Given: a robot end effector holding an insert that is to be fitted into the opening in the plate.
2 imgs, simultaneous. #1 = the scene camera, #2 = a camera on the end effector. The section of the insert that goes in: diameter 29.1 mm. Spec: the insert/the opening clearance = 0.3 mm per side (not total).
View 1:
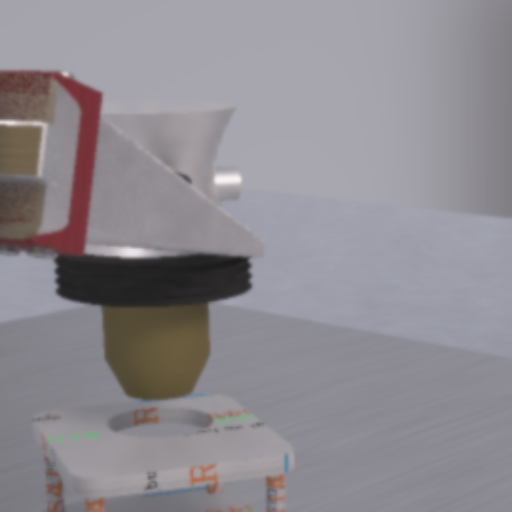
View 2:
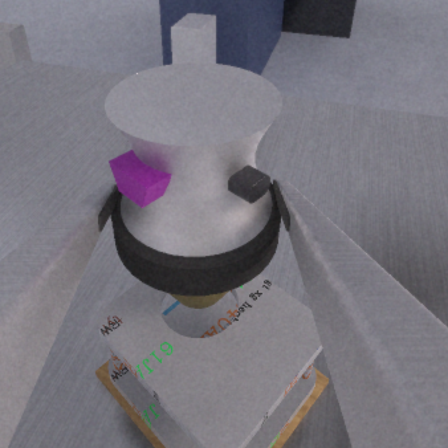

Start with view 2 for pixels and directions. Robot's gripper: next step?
It's lined up and straight, so push it straight in.
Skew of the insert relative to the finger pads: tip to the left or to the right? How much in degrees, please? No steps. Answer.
0°
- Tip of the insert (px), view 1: (159, 391)
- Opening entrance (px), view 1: (160, 421)
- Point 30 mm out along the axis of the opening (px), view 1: (156, 316)
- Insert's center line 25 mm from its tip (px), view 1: (155, 302)
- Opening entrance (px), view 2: (199, 301)
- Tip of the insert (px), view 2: (198, 286)
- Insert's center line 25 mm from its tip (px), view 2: (197, 237)
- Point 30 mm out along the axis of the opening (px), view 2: (197, 245)
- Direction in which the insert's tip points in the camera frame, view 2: [0.00, 0.84, 0.54]
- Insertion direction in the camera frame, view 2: [0.00, 0.84, 0.54]
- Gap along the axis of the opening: 8.9 mm
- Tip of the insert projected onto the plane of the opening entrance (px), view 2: (199, 301)
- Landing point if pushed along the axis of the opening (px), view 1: (160, 421)
